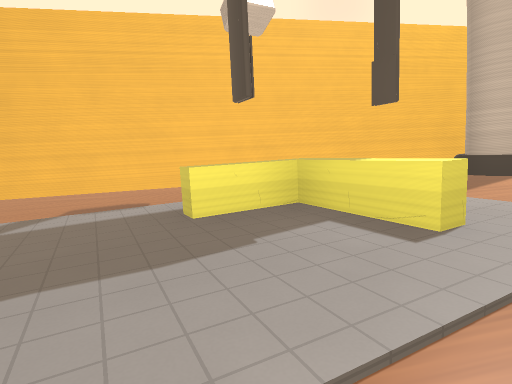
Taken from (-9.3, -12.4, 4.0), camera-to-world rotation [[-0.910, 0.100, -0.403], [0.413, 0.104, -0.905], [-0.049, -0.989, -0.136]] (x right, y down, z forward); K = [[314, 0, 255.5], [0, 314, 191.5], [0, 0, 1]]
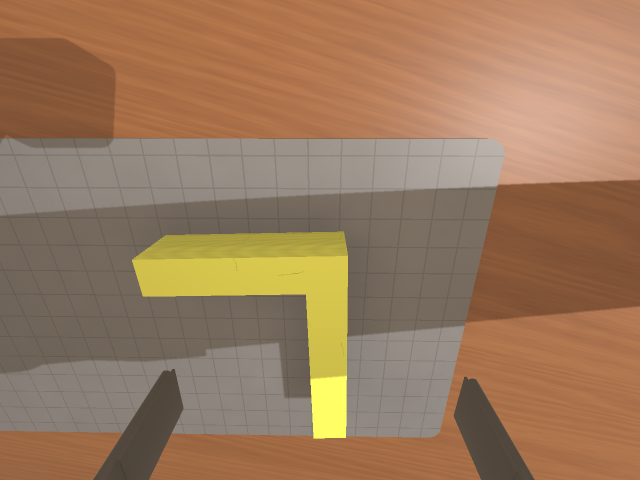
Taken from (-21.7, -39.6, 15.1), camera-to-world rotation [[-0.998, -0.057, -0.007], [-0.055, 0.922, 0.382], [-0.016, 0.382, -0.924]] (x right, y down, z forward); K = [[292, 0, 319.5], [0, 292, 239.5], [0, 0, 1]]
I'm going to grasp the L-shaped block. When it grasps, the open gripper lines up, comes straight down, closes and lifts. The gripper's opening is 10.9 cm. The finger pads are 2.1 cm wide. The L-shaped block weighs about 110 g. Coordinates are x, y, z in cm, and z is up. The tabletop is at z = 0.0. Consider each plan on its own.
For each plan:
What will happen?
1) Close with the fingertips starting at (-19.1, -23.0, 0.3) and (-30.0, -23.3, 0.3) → It's held firmly, and lifts cleanly.
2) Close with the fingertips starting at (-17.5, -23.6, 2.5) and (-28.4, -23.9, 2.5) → It's held firmly, and lifts cleanly.
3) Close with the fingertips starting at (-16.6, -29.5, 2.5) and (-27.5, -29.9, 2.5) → It's held firmly, and lifts cleanly.
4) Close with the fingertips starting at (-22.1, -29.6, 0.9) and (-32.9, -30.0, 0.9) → A finger hits the L-shaped block on the way in.
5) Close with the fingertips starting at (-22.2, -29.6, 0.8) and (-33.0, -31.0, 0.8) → A finger hits the L-shaped block on the way in.
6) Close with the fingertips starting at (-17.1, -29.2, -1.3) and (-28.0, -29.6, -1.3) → A finger hits the table on the way in.
